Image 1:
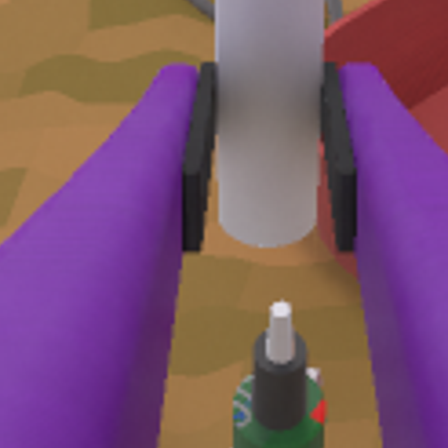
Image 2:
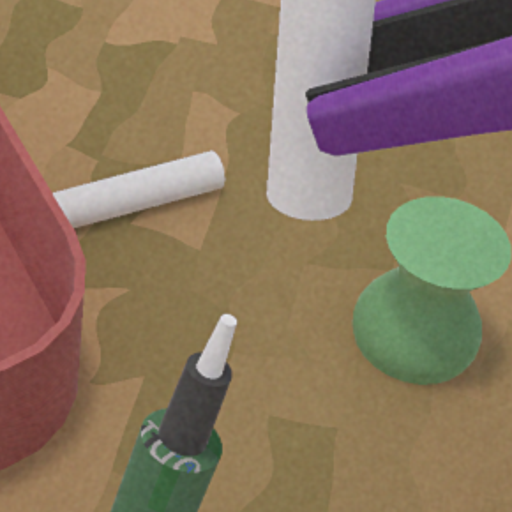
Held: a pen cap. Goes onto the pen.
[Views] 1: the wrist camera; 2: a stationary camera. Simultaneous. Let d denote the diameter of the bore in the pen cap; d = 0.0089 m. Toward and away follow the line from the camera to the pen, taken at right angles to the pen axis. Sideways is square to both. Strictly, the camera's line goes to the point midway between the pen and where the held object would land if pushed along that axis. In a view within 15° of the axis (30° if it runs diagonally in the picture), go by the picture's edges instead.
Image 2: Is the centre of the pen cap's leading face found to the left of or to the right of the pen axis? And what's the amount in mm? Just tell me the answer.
4.0 mm right
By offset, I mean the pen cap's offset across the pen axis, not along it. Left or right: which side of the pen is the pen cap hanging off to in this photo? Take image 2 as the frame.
right
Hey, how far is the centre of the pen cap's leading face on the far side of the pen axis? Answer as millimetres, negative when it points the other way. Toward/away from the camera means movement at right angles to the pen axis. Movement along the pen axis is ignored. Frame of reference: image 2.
-1.1
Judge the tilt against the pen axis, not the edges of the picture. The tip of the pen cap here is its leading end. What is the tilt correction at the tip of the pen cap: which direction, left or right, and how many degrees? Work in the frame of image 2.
Left, 14°
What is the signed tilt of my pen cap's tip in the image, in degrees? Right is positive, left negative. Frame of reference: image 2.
14°
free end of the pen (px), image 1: (280, 309)
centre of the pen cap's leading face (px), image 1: (267, 215)
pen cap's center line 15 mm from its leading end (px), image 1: (268, 112)
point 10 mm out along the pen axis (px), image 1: (281, 267)
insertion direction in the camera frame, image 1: [0.02, 0.65, 0.76]
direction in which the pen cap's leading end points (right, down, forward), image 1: [0.01, 0.81, 0.58]
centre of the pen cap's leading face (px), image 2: (308, 197)
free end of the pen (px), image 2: (228, 320)
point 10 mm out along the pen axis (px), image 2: (248, 271)
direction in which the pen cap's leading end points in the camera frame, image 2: [0.06, 0.82, 0.57]
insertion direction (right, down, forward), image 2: [-0.17, 0.78, 0.61]
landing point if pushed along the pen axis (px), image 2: (252, 334)
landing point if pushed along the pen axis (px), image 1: (266, 333)
